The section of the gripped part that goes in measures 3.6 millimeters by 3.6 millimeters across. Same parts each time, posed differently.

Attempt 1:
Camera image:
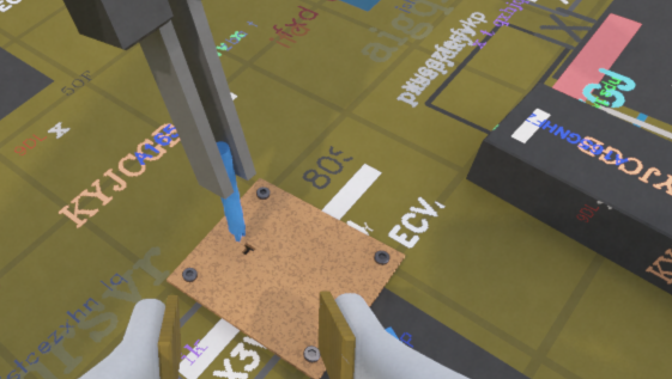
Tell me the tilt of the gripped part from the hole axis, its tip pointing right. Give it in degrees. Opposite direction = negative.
4
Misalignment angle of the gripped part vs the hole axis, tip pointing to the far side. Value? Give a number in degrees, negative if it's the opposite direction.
-2
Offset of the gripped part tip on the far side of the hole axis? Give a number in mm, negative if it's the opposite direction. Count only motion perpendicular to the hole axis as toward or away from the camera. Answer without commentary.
2.1
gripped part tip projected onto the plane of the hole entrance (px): [239, 245]

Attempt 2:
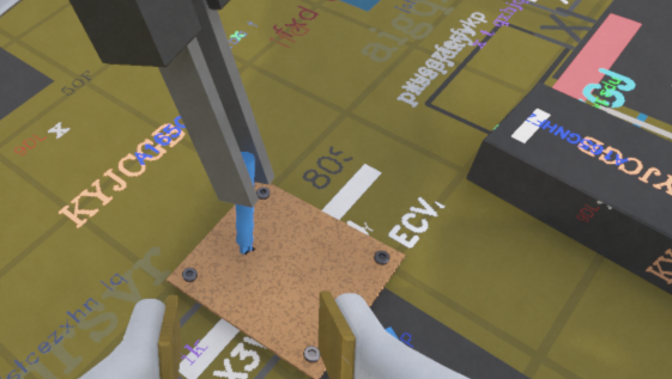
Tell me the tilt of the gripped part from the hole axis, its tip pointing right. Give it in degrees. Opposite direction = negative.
-3
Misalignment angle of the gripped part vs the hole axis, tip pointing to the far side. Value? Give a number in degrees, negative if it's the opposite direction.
-4
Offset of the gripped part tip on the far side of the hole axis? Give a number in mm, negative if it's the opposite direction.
-1.4
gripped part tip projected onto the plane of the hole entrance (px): [244, 253]

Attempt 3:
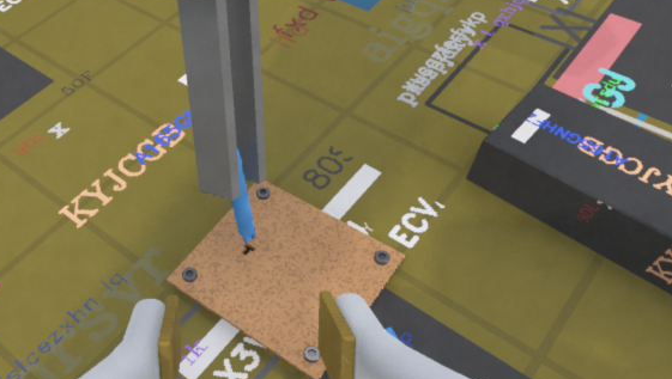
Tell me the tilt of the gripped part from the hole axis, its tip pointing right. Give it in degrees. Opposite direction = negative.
5
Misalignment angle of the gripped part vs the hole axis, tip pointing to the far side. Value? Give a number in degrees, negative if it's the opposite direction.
-1
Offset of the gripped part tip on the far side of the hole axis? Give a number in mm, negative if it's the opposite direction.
1.2
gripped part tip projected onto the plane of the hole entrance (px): [249, 246]

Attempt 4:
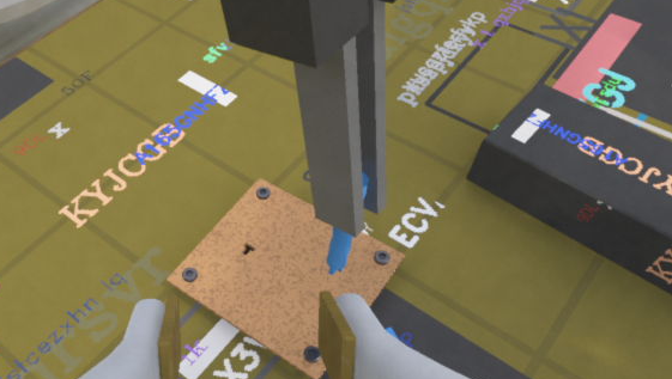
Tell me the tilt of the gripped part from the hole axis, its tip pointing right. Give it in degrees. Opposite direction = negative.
-2
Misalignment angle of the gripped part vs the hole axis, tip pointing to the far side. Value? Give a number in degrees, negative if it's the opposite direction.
1
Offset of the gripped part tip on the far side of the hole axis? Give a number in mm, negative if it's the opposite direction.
-16.8
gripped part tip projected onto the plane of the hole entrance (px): [329, 298]

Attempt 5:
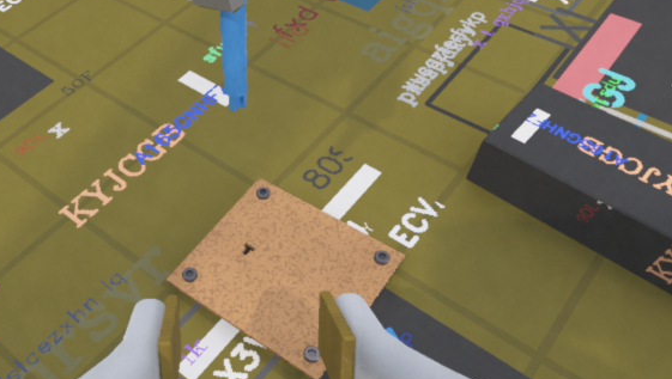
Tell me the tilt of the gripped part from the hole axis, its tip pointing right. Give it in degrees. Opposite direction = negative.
-2
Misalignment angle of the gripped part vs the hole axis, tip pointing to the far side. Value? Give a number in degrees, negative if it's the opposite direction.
-2
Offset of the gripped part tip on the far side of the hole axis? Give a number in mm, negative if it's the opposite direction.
1.0
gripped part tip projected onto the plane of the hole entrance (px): [246, 247]

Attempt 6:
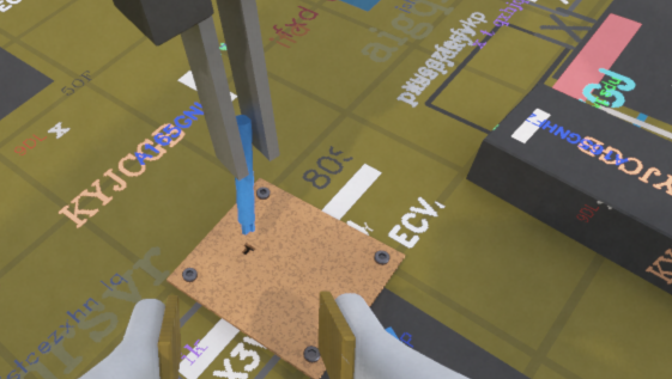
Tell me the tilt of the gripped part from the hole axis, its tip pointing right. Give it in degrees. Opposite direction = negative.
-1
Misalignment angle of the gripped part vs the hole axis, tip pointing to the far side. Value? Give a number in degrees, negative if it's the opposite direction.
-12
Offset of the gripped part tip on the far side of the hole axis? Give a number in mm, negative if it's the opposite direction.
1.1
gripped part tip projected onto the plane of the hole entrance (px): [248, 246]

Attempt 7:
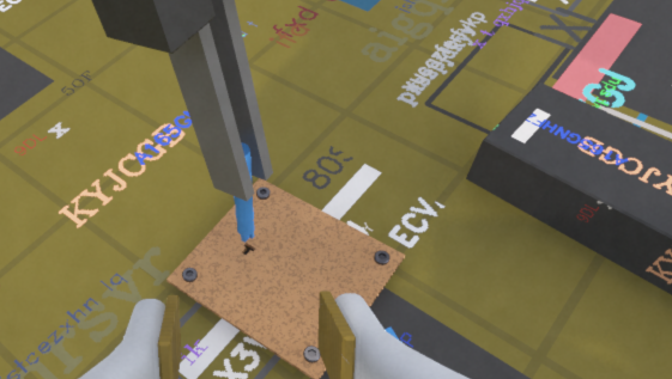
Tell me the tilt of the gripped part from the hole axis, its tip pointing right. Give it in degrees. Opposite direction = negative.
0
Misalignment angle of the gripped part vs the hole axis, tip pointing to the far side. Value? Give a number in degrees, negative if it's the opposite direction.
0
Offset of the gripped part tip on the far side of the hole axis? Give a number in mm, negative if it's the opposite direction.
0.0
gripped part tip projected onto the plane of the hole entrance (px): [247, 249]

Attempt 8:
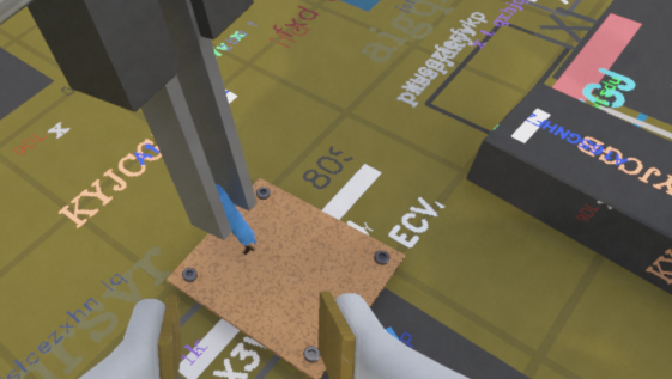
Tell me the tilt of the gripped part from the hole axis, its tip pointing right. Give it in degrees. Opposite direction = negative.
12
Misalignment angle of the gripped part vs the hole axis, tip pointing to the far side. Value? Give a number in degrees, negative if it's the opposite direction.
15
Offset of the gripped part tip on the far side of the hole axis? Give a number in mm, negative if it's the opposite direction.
-0.8
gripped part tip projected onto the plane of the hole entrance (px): [250, 251]
